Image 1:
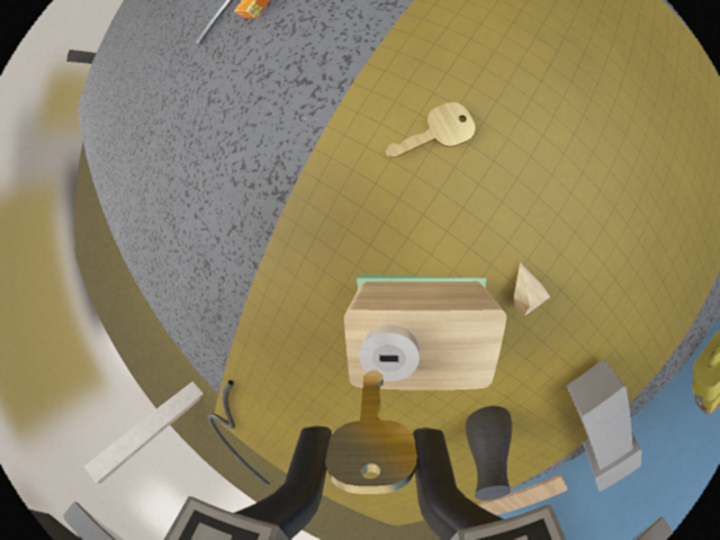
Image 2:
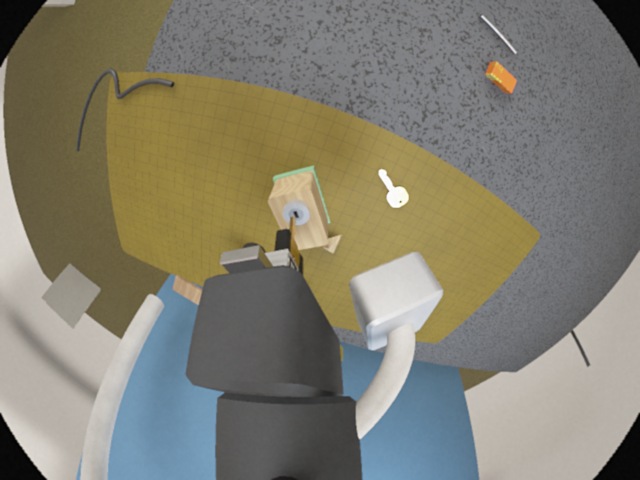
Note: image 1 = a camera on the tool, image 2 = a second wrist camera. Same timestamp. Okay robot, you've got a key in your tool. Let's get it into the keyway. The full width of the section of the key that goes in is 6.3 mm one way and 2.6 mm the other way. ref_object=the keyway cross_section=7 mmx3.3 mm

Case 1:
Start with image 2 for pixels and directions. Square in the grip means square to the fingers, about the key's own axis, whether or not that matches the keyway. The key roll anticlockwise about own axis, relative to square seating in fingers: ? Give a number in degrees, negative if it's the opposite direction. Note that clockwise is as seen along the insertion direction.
3

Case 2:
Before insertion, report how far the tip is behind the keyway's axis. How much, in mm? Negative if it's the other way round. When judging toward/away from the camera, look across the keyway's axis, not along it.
-3.9

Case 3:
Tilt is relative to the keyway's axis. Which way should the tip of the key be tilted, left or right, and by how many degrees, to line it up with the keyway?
Right, 5 degrees

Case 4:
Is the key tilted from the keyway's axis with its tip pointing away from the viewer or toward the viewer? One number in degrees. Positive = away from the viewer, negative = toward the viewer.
-5

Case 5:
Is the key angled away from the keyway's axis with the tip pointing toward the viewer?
Yes

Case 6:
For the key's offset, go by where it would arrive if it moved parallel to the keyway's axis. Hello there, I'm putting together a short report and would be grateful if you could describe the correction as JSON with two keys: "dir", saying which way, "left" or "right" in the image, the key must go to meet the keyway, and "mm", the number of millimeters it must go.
{"dir": "right", "mm": 1.8}

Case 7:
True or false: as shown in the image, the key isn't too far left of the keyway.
False
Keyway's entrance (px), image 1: [388, 358]
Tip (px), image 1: [373, 372]
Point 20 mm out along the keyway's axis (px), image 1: [383, 396]
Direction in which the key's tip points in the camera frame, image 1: [0.06, -0.23, 0.97]
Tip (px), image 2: [293, 217]
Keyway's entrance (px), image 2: [296, 214]
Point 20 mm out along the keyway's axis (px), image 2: [293, 230]
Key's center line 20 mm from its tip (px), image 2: [292, 236]
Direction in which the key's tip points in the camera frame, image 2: [-0.04, -0.75, 0.67]
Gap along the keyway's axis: 9.1 mm
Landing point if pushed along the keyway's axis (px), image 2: [294, 210]
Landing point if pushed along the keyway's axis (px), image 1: [377, 357]

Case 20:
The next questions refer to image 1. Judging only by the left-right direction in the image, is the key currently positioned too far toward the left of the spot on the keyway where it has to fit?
Yes

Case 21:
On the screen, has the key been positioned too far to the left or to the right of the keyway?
It has been positioned too far to the left.
